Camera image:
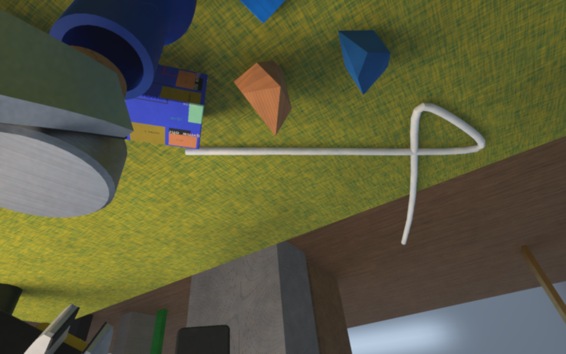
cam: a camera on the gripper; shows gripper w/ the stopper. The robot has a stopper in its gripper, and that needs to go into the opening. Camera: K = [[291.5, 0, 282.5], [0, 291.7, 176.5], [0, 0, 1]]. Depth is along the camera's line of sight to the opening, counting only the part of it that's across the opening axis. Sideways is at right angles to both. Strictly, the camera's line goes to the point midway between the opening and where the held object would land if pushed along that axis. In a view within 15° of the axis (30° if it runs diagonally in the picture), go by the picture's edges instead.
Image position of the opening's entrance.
(104, 62)
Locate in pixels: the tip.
(88, 79)
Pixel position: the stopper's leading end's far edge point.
(77, 101)
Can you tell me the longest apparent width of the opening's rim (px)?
90 px
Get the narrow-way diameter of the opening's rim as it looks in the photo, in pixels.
57 px
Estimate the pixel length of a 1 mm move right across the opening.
4.0
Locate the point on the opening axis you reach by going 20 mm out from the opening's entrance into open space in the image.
(82, 102)
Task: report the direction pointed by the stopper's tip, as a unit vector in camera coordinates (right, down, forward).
[-0.09, -0.78, 0.62]
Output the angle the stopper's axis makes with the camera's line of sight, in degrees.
41 degrees
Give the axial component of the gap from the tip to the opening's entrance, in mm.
10.6 mm
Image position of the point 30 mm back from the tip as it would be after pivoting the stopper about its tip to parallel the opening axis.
(45, 157)
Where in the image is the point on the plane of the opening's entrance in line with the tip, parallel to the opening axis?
(99, 59)
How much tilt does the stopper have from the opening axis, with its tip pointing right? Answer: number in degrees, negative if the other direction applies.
0
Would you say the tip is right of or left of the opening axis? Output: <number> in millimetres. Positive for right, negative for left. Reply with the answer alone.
-1.3
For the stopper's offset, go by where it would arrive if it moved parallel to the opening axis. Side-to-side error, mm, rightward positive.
-1.3 mm
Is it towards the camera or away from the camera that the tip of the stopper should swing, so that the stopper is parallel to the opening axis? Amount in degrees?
0 degrees
